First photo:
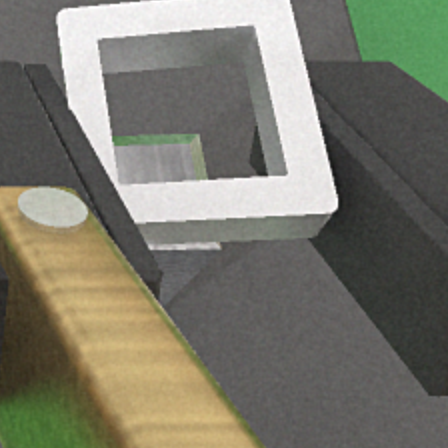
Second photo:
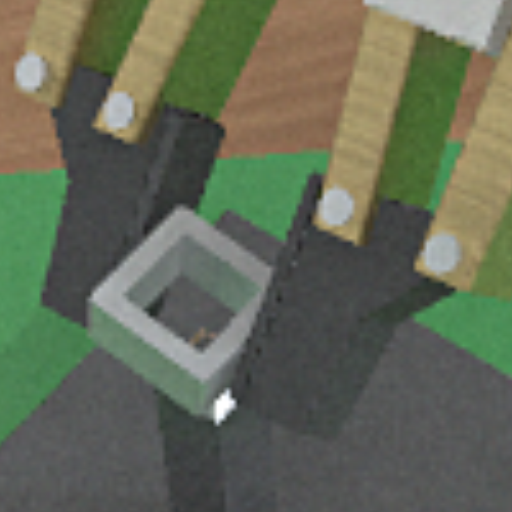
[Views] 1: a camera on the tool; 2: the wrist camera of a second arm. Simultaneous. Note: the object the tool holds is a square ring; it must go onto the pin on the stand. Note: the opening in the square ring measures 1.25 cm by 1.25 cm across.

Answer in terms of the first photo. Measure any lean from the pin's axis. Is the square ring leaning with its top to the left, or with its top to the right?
Top to the left
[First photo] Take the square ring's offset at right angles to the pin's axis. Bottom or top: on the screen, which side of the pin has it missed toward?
top
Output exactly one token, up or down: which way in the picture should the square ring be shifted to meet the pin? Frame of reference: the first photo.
down
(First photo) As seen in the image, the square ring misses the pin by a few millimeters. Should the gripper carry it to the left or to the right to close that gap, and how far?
To the left, 1.3 mm
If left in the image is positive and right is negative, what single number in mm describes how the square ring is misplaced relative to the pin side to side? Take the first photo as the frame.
-1.3 mm
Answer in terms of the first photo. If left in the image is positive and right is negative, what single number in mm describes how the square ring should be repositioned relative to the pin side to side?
+1.3 mm
